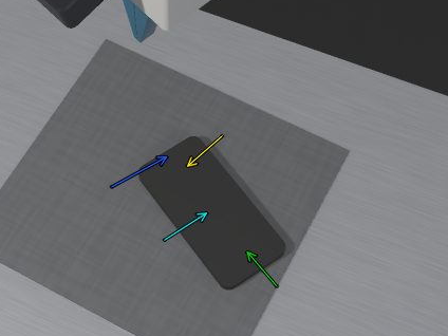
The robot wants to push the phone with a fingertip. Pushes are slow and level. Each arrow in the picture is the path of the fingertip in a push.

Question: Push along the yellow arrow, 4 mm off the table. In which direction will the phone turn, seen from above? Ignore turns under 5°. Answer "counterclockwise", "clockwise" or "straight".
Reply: counterclockwise
